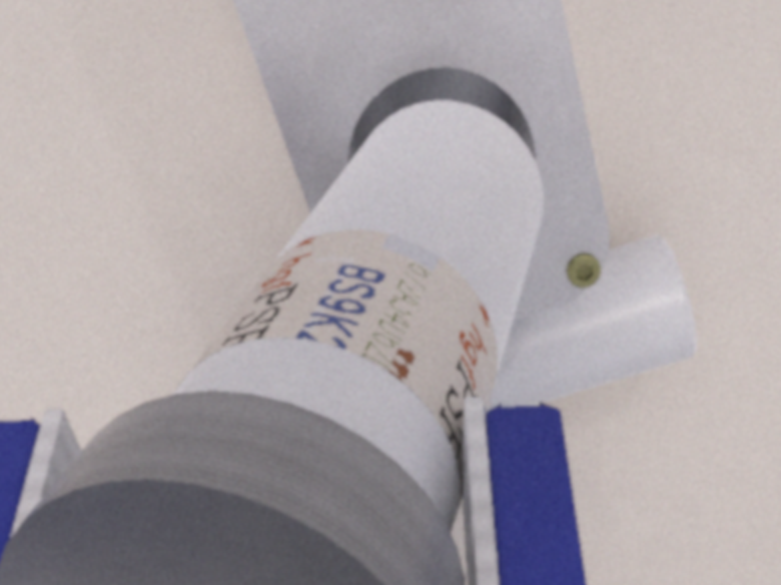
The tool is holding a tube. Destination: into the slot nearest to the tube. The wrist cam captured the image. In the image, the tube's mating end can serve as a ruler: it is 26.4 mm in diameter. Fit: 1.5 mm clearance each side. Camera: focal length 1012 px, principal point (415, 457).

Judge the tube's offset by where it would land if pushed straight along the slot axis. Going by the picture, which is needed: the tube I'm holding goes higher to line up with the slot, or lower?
lower
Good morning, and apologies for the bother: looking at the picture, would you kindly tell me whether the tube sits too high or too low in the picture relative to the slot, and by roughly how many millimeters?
Too high, by 1.4 mm
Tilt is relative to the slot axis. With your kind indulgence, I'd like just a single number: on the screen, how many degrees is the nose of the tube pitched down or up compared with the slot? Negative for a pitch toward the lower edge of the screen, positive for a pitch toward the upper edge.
+5°
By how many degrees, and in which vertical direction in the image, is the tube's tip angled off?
5° up
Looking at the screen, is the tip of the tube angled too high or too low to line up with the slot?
Too high
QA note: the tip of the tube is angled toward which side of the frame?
Right
